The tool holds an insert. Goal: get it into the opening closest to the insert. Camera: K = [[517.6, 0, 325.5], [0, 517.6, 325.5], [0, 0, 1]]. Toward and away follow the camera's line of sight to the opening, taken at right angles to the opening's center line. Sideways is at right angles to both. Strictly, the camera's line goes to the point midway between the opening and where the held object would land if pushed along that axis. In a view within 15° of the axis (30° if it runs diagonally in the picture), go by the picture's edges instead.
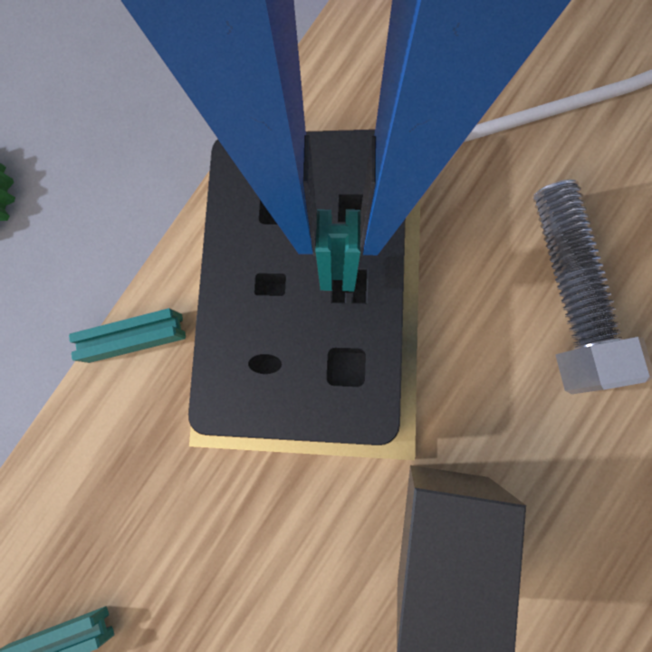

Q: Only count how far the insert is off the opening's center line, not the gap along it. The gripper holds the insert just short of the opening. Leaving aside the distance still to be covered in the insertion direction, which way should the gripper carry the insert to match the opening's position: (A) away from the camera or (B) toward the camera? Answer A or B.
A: B

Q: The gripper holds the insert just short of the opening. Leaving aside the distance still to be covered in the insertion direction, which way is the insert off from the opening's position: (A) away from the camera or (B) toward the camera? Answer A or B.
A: A

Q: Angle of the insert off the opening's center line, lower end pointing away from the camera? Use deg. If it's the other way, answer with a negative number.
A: 3

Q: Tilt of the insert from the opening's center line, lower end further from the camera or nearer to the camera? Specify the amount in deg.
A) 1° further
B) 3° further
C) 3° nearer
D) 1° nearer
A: B

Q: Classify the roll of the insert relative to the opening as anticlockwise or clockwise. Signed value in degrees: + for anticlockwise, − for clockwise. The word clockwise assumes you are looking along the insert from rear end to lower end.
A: 1

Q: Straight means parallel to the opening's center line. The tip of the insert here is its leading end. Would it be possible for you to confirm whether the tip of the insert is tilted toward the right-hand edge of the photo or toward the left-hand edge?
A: It is tilted toward the left-hand edge.

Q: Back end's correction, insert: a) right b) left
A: b
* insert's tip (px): (337, 274)
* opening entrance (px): (349, 285)
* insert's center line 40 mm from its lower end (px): (338, 234)
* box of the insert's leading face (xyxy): [322, 260, 352, 289]
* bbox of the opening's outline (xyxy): [331, 268, 367, 302]
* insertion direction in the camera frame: [0.14, 0.16, 0.98]
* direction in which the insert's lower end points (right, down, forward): [0.02, 0.16, 0.99]
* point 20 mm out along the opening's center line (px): (343, 270)
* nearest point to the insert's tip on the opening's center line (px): (346, 278)
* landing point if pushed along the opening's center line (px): (340, 282)
